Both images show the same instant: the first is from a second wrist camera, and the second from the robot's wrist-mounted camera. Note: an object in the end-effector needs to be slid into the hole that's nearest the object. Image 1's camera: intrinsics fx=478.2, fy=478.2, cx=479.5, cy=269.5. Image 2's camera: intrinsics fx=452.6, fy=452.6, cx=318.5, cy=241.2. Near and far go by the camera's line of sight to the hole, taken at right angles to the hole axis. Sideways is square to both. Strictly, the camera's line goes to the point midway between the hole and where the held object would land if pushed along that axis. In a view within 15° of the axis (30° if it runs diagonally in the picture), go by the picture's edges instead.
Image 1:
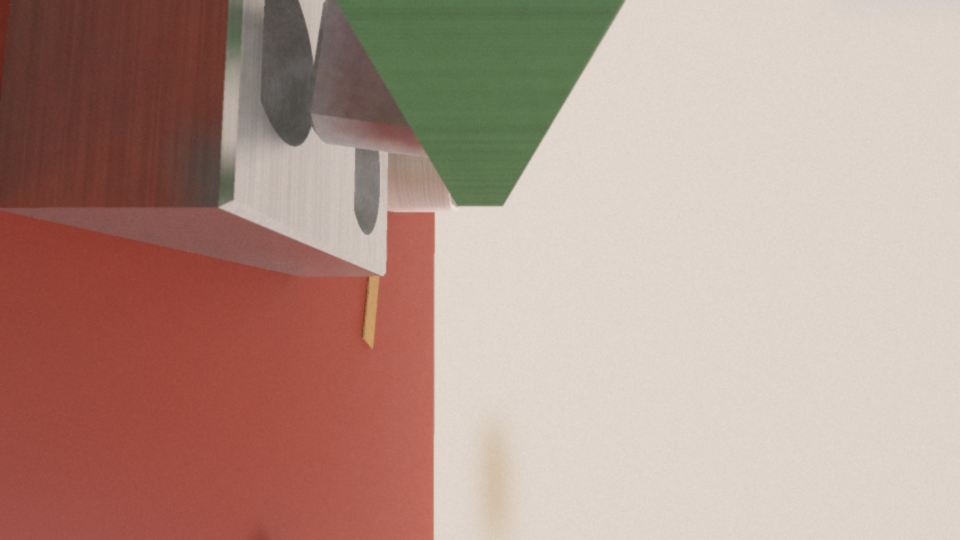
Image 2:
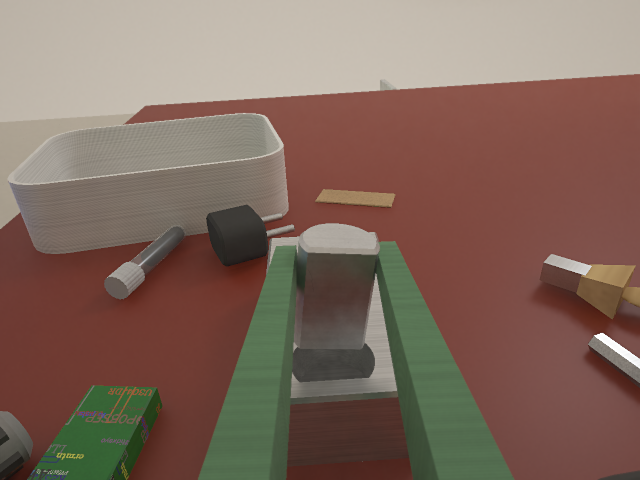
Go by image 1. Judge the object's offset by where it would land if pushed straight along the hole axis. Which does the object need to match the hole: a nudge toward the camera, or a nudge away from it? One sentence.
It needs a nudge toward the camera.

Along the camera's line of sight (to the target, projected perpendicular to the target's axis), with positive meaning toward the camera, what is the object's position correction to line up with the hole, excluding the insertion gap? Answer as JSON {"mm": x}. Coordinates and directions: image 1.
{"mm": 5.6}

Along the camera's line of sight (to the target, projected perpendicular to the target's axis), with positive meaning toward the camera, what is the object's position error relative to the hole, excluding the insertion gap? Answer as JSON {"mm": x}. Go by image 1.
{"mm": -5.6}

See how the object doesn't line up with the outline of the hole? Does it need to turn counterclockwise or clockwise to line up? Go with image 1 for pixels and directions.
clockwise

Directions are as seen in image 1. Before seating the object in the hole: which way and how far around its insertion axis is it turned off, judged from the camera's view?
counterclockwise 2.3°

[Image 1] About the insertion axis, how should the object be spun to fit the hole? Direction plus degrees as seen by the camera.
CW 2.3°

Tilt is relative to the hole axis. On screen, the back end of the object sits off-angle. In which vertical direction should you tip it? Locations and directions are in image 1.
Up

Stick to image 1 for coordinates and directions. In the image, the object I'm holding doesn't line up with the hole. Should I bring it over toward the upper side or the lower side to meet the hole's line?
upper

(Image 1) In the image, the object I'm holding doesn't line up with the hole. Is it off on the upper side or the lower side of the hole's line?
lower

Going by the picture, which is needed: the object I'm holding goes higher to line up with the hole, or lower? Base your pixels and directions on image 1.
higher
